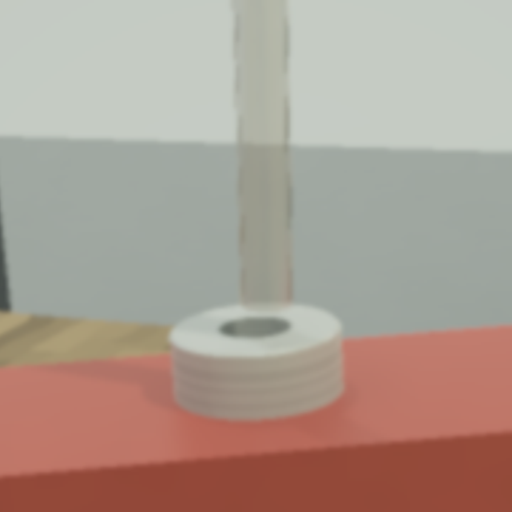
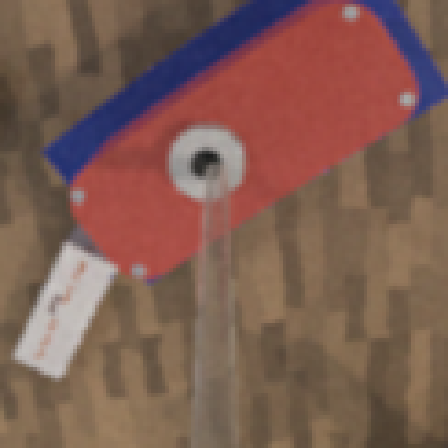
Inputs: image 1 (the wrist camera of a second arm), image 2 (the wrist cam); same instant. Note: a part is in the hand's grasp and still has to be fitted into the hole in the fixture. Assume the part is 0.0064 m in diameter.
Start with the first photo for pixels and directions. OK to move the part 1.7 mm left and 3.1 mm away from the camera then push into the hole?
Not yet. Swing the part's tail end 2° left and 3° away from the camera, pivoting on its tip. Then make that move, and slide it straight in.
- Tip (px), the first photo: (267, 303)
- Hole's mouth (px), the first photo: (254, 327)
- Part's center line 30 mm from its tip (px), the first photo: (261, 62)
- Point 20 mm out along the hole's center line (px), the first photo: (244, 170)
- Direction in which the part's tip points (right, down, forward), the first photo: [0.02, 0.93, 0.36]
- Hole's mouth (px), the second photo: (206, 164)
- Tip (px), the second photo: (216, 174)
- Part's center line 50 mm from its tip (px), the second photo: (216, 237)
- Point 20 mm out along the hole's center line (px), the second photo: (200, 183)
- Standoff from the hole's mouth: 3.8 mm
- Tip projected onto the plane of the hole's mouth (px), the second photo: (217, 170)
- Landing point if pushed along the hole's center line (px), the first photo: (269, 333)
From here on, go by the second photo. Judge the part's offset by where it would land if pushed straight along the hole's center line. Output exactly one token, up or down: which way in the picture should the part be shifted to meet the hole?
up
